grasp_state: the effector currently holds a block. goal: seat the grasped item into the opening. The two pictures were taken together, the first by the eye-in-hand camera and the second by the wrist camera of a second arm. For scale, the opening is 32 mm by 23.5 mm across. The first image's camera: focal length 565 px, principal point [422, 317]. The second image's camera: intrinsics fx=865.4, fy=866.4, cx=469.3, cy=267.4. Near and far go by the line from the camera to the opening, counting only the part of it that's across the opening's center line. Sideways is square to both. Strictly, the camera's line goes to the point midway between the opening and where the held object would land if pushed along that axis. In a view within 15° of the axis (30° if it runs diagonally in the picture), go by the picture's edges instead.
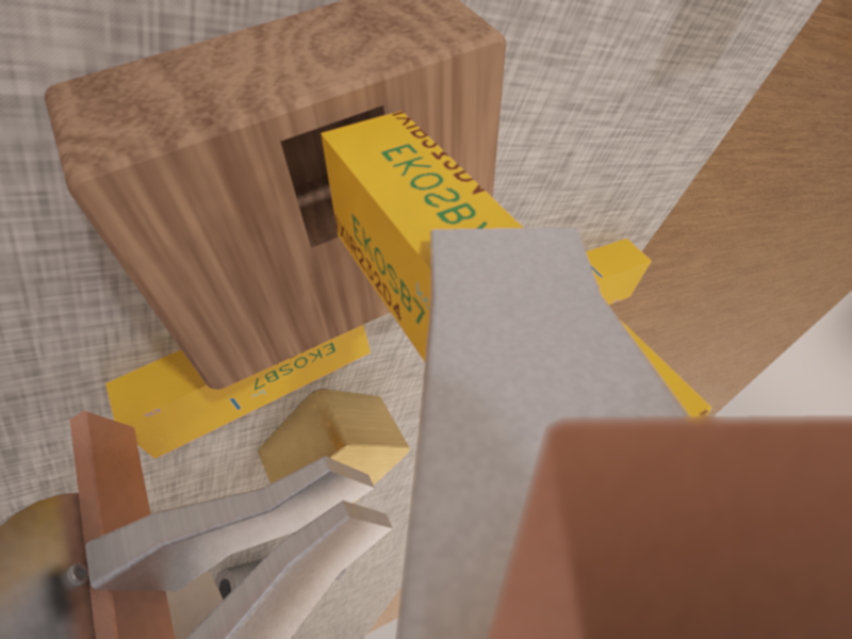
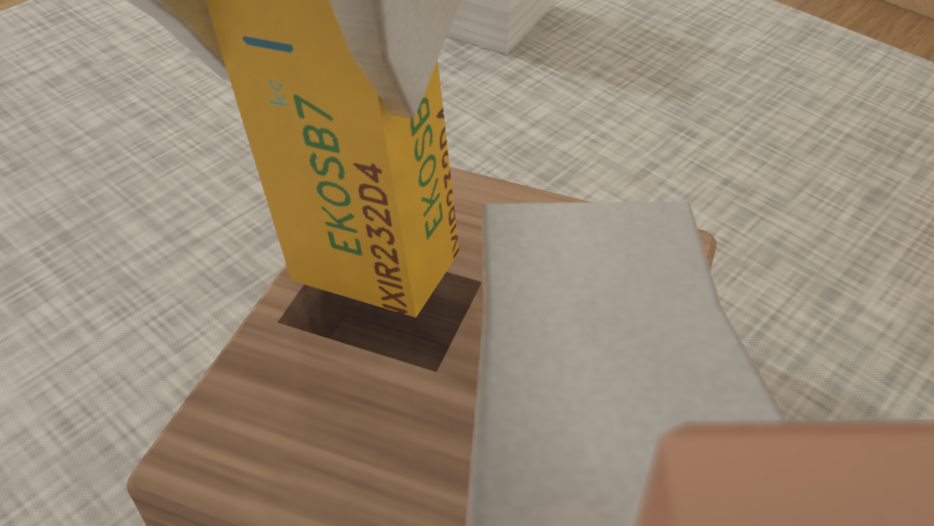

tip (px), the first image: [367, 176]
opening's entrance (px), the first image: [344, 182]
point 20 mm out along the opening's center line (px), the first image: [382, 236]
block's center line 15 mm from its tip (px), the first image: [397, 212]
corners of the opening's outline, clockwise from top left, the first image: [280, 141], [383, 105], [394, 214], [310, 248]
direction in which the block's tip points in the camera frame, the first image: [-0.47, -0.65, 0.59]
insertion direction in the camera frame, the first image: [-0.48, -0.70, 0.52]
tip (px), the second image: [375, 266]
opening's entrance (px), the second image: [382, 301]
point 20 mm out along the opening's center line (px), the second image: [374, 224]
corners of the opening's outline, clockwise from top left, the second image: [334, 240], [482, 281], [436, 372], [277, 322]
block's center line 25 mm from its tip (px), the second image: [354, 162]
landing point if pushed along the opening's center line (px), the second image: [377, 282]
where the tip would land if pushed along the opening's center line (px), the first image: [359, 165]
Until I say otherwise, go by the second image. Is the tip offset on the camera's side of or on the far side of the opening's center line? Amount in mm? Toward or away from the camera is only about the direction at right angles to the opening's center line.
5.2 mm to the far side
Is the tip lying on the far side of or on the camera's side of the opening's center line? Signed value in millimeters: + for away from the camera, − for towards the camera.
5.2
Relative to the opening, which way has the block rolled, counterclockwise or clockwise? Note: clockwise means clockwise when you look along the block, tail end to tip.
clockwise
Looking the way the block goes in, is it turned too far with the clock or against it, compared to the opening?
With it
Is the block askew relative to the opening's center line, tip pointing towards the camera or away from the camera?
towards
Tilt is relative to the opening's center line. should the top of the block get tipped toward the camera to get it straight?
yes
